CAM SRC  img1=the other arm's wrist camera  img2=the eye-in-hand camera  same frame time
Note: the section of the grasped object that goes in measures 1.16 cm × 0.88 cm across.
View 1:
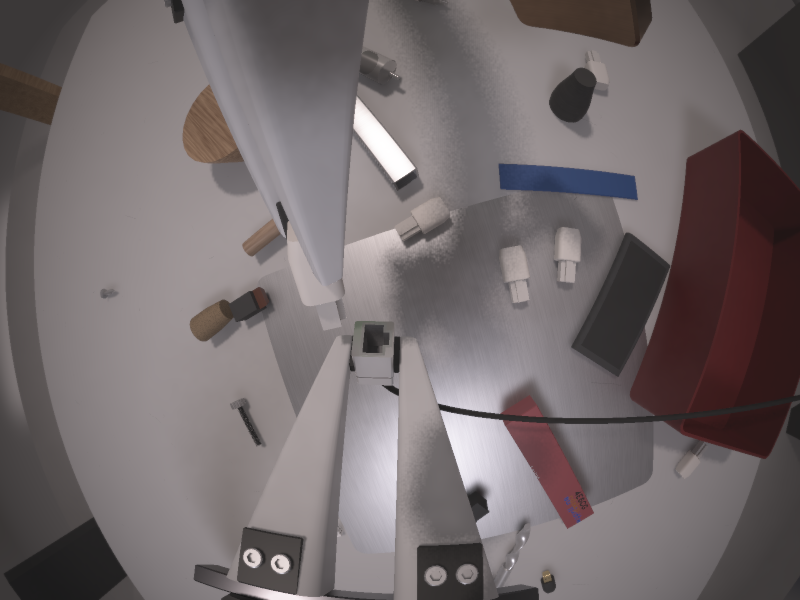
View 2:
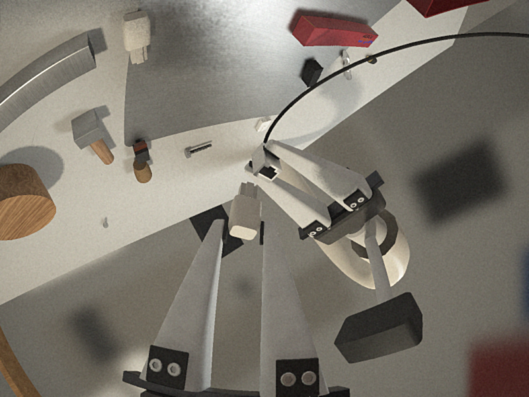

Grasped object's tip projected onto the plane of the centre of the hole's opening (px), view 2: (247, 183)
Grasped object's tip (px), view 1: (330, 317)
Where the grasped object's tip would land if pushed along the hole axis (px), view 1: (332, 324)

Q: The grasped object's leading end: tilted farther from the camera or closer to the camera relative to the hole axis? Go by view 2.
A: Farther
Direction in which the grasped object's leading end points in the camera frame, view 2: [0.04, -0.74, 0.67]
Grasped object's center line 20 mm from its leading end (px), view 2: (245, 209)

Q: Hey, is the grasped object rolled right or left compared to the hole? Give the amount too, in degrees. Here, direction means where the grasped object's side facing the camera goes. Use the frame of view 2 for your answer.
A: 16° left

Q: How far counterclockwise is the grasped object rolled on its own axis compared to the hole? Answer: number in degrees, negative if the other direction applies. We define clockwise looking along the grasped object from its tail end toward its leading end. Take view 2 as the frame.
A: +16
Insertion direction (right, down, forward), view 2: [-0.09, -0.76, 0.65]
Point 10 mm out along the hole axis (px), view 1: (371, 322)
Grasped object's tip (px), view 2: (248, 187)
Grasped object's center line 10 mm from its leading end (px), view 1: (325, 297)
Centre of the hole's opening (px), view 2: (267, 172)

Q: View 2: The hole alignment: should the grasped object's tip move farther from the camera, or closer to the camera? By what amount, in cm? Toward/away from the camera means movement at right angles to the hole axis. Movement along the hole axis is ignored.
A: 0.76 cm closer

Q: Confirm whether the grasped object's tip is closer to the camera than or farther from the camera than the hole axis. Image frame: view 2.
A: Farther
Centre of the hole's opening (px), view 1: (373, 338)

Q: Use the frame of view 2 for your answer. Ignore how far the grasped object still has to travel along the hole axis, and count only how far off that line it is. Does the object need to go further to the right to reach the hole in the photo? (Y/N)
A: Y
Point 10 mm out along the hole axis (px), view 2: (269, 182)

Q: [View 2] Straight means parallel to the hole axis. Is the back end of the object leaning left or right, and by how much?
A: Left, 7°

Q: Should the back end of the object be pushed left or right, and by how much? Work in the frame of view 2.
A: Right, 7°

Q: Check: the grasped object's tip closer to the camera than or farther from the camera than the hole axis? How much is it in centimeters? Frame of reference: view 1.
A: 0.94 cm farther

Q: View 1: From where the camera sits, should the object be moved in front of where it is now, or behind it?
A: in front
